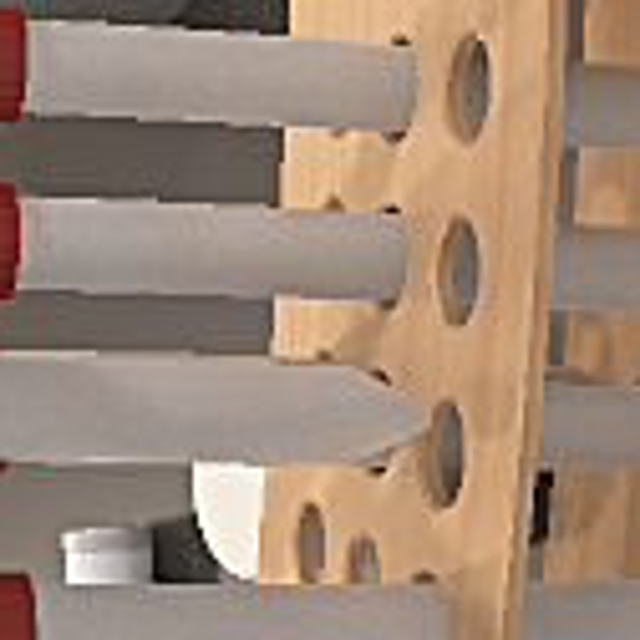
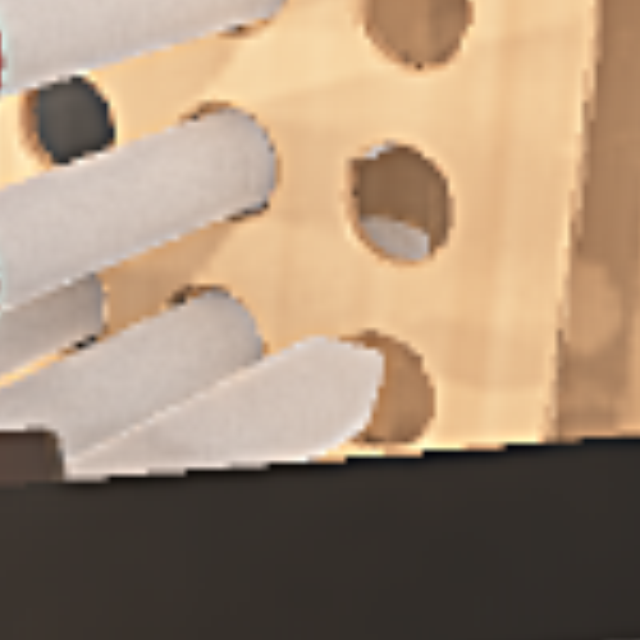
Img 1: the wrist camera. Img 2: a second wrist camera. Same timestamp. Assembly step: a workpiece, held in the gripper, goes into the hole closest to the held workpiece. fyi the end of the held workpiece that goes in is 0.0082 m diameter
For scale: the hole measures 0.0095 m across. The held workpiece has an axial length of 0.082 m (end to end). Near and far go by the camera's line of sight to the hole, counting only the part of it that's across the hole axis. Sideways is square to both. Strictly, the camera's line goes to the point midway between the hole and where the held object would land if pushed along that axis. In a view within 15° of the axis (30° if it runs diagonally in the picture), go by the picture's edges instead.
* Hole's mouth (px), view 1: [440, 453]
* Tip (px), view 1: [428, 416]
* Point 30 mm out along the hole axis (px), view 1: [103, 449]
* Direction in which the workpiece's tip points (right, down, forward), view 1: [0.99, 0.02, 0.13]
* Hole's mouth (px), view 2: [377, 393]
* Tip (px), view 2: [374, 361]
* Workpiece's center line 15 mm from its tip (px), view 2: [273, 418]
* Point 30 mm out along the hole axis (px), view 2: [163, 517]
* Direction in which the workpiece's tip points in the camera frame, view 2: [0.64, -0.30, 0.71]
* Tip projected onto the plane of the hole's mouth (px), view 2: [384, 356]
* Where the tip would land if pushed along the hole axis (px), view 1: [444, 417]
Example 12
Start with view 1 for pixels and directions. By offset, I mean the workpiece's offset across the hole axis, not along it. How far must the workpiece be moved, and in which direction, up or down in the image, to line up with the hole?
3 mm down
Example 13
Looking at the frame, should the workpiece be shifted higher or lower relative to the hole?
Lower
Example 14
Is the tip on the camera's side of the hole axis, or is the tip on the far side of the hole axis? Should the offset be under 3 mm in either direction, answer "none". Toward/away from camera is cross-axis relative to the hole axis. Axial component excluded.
none
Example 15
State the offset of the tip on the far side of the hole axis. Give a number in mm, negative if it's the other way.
-1
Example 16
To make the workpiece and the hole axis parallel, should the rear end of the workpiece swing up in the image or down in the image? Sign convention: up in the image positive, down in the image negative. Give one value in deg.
0
